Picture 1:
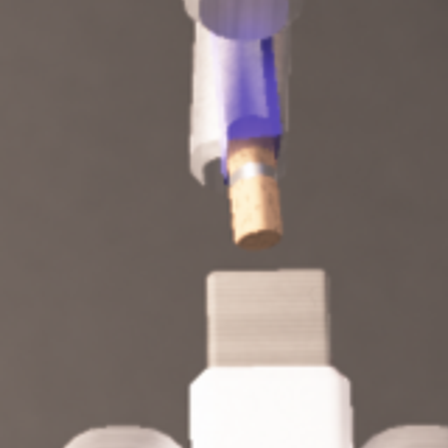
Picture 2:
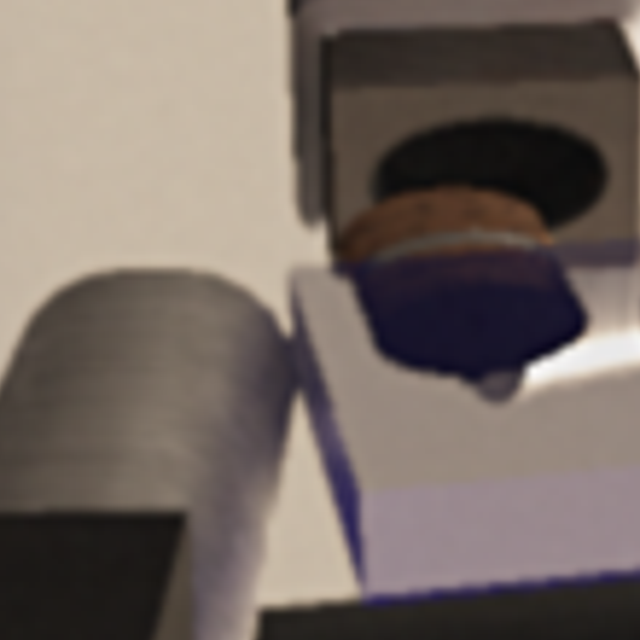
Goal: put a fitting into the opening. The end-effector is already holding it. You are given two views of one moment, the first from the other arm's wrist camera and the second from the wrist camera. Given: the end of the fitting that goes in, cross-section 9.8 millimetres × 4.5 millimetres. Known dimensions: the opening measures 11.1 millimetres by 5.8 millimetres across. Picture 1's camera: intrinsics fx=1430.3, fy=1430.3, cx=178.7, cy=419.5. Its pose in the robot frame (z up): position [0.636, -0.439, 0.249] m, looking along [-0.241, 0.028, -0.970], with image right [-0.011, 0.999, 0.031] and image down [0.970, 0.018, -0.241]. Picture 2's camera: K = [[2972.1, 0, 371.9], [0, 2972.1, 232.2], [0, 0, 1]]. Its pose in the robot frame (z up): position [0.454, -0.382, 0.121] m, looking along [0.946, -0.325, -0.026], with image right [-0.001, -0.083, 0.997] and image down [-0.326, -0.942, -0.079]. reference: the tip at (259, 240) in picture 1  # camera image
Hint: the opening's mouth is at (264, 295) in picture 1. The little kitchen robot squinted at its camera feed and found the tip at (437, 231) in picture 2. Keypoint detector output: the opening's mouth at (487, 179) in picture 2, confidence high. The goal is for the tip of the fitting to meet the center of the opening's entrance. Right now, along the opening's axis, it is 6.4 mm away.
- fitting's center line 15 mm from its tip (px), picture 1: (244, 87)
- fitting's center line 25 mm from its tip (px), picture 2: (551, 489)
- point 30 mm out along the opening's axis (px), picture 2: (548, 428)
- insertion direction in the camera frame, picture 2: [-0.04, -0.35, 0.94]
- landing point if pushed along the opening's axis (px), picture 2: (429, 186)
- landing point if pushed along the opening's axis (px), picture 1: (260, 304)

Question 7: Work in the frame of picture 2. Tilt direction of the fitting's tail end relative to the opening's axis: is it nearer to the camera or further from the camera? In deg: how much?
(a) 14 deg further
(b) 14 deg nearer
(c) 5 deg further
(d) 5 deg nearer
c

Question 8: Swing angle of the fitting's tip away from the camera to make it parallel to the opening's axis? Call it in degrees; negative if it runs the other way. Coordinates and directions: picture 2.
5

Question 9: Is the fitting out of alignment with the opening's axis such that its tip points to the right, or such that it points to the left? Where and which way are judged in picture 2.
left

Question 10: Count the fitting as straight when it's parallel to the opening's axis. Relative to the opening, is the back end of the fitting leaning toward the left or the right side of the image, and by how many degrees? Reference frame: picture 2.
Toward the right side, 6 degrees

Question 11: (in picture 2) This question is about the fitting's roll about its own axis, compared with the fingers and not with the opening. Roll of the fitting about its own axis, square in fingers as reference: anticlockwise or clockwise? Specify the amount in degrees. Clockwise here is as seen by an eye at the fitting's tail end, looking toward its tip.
clockwise, 1 deg

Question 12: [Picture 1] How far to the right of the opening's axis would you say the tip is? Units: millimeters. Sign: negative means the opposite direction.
0
